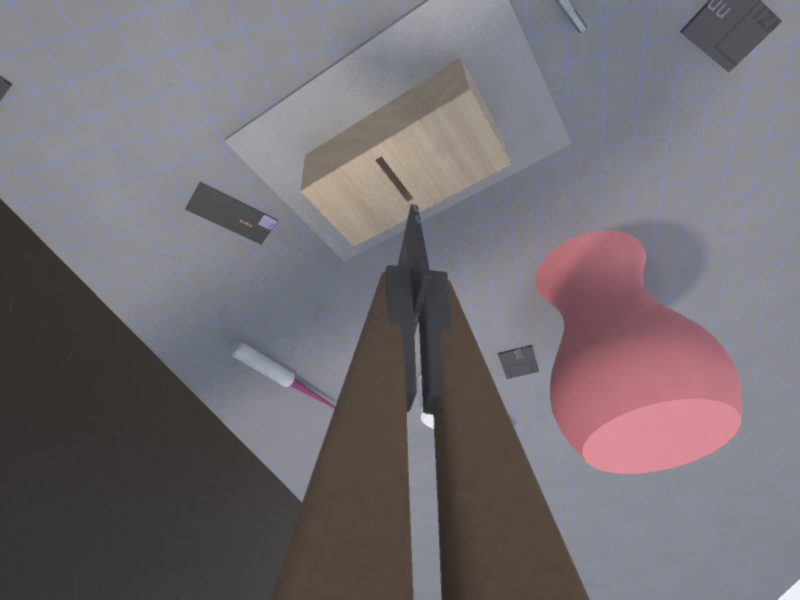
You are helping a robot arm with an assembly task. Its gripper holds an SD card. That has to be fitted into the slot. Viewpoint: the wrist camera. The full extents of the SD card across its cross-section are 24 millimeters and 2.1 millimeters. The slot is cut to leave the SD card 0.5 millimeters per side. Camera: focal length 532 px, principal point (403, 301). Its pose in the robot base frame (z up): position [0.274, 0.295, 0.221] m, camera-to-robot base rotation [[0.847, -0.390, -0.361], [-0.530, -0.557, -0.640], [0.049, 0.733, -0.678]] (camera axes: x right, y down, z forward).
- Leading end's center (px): (406, 237)
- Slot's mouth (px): (394, 180)
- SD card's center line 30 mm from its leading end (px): (416, 306)
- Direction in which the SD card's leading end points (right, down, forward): [-0.08, -0.69, 0.72]
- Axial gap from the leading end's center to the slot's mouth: 0.0668 m
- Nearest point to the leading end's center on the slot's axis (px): (402, 294)
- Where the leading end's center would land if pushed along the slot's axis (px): (397, 125)

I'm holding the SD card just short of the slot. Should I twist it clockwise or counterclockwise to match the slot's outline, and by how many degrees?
Counterclockwise, 42 degrees.

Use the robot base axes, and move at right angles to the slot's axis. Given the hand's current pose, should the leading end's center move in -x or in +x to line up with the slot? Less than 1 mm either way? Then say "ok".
-x

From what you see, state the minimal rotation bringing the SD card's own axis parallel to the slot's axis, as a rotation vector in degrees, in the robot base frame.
[2, -4, 0]

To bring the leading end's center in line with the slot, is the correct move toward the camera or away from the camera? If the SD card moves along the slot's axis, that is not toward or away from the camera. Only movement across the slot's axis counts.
Away

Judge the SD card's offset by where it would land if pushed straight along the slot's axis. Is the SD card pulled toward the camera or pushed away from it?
pulled

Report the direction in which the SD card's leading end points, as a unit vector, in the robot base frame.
[-0.06, -0.03, -1.00]

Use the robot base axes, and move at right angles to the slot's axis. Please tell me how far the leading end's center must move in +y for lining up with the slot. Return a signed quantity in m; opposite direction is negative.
-0.0206

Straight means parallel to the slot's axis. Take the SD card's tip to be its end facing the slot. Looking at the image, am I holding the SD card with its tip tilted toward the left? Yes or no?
Yes

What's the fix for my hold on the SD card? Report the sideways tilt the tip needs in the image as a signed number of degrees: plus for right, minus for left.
2°

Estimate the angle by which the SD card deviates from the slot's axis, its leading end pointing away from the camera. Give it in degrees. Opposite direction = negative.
3

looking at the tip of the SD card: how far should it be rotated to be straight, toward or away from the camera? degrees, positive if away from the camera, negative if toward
-3°
